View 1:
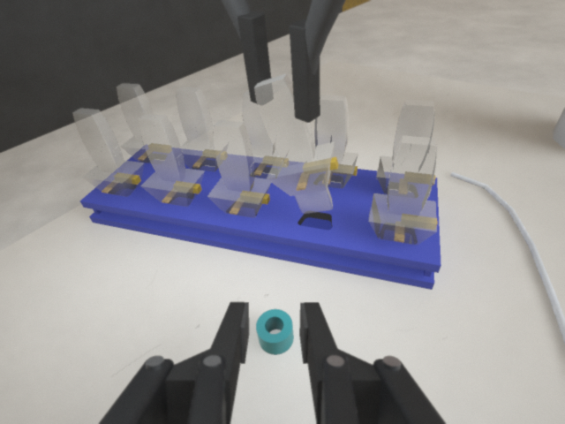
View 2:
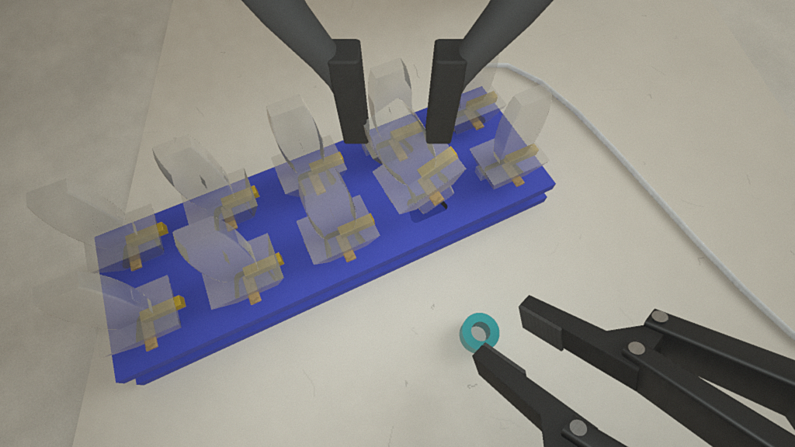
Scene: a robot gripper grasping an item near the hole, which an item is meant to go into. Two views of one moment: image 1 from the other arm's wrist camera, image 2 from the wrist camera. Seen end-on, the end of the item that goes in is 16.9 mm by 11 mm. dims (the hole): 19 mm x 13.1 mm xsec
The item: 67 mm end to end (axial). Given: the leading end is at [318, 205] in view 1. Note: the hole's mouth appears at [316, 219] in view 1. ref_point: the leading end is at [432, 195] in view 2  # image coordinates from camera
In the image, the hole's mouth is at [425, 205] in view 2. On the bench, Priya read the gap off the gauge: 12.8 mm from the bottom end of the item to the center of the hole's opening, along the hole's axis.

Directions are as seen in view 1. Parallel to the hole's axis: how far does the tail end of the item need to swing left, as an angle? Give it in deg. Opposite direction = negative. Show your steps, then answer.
Leading end at [318, 205]
50 mm back along its center line: [284, 118]
If it were straight, that would be at [319, 115]
The difference has a component of 34.7 px left
At about 2.33 px/mm, that's 34.7 / 2.33 = 14.9 mm
Its tail end leans asin(14.9 / 50) = 17° that way, so its leading end points right
Answer: -17
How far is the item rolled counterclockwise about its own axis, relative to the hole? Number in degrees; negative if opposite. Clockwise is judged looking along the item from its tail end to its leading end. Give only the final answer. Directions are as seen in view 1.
4
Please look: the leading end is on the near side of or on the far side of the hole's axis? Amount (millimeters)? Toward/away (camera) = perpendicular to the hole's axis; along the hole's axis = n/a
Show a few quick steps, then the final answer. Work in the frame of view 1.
View 1: leading end at [318, 205], hole at [316, 219]
View 2: leading end at [432, 195], hole at [425, 205]
Let g be the gap along the axis, d the offset away from view 1's camera, and s the offset to the right in view 1
s ≈ 1.1 mm
In view 1 it looks 7.3 mm out along the axis: 0.73 g + 0.68 d = 7.3
In view 2 it looks 2.9 mm across the axis (right is positive): -0.7 d + 0.72 s = 2.9
Solving: g = 12.8 mm, d = -3.0 mm
Answer: near side, 3.0 mm
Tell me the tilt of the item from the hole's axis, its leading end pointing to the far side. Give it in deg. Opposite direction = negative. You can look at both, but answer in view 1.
-4
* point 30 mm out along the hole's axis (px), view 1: [316, 174]
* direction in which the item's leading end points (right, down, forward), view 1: [0.36, 0.76, 0.55]
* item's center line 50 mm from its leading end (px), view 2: [401, 143]
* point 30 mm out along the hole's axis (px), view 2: [428, 171]
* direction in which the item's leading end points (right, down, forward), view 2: [0.29, 0.28, 0.91]
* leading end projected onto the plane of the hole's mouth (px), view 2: [431, 208]
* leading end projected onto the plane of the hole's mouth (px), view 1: [318, 223]
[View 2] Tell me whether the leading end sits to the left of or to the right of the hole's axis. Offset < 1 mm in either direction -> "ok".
right
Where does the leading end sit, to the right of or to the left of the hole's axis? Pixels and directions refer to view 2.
right
